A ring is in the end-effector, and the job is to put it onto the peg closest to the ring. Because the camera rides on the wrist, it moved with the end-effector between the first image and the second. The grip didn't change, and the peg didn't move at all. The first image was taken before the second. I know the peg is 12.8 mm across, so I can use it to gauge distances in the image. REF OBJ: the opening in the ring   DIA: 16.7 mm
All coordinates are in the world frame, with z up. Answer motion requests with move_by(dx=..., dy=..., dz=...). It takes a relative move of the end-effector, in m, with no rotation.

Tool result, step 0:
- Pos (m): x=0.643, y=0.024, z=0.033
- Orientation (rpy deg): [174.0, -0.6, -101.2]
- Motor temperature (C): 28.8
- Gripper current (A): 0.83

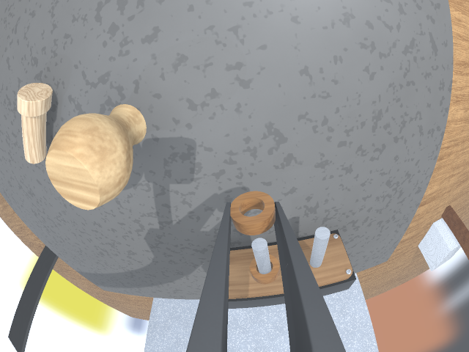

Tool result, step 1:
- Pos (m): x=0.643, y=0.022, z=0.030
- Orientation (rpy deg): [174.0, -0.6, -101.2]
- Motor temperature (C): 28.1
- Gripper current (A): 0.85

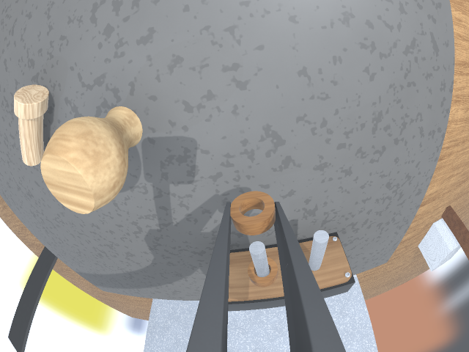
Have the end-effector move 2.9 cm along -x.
move_by(dx=-0.029, dy=0.000, dz=0.000)
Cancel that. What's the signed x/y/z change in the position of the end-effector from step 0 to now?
x=0.000, y=-0.002, z=-0.003
